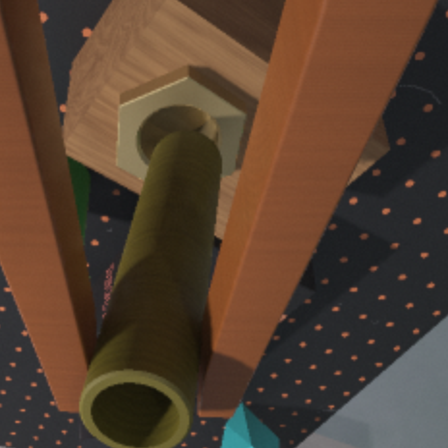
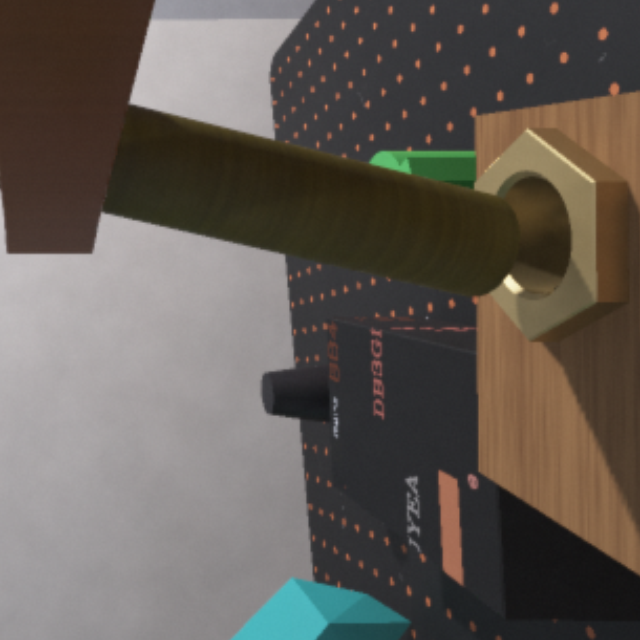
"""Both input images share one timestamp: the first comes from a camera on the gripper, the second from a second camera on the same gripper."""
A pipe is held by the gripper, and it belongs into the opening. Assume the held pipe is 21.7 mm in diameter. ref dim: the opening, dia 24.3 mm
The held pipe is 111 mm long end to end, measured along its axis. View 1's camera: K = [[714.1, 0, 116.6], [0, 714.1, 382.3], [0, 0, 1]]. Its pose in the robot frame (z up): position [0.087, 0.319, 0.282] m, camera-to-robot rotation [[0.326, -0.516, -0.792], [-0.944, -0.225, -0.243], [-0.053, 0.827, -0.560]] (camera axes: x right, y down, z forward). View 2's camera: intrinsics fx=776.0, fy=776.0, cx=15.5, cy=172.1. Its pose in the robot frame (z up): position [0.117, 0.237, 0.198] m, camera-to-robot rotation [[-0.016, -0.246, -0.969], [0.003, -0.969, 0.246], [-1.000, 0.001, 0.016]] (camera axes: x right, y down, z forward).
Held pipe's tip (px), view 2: (477, 245)
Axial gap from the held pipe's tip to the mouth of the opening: 10.7 mm
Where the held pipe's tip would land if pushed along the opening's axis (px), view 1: (186, 142)

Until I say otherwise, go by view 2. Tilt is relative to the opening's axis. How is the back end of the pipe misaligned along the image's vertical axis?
Tilted up

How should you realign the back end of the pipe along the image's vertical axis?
Tilt it down

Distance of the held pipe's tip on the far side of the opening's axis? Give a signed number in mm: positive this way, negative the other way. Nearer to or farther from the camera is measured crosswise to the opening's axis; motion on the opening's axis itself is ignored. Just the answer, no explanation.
-0.9
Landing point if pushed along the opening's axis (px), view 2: (530, 245)

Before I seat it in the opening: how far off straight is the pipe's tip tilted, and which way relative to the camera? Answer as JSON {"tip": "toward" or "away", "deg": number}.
{"tip": "away", "deg": 10}

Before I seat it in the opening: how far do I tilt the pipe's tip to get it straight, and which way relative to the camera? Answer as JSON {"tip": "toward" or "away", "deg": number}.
{"tip": "toward", "deg": 10}
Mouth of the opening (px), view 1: (178, 142)

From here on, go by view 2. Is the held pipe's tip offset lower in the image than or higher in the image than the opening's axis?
Lower
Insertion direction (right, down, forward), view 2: [1.00, 0.00, -0.02]
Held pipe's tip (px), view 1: (186, 165)
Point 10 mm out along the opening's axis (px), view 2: (478, 234)
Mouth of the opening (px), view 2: (526, 234)
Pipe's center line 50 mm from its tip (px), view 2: (253, 191)
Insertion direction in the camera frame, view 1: [0.05, -0.83, 0.56]
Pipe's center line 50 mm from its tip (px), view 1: (168, 250)

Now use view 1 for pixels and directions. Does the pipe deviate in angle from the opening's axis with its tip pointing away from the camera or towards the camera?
Away

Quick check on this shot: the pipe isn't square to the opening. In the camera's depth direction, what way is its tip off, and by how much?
Away from the camera, 15°

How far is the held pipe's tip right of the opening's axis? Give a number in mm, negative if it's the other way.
2.3
